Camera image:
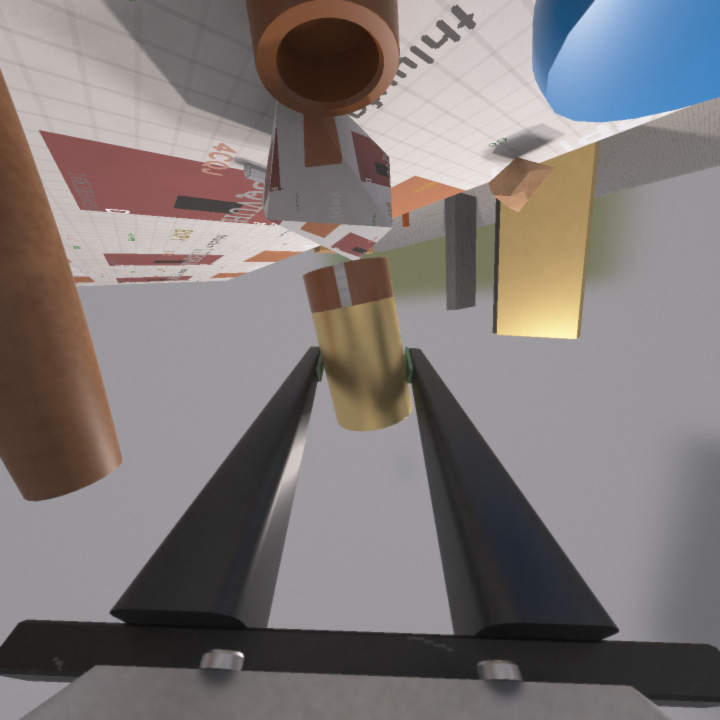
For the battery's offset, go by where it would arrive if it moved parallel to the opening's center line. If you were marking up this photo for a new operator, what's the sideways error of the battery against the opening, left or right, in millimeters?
Left, 1.1 mm

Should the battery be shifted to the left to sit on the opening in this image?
No

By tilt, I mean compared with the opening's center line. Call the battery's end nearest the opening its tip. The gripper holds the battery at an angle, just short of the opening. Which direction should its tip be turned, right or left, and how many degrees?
Right, 6.1 degrees

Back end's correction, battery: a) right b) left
b

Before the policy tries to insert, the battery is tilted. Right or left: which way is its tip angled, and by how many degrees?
Left, 6.1 degrees
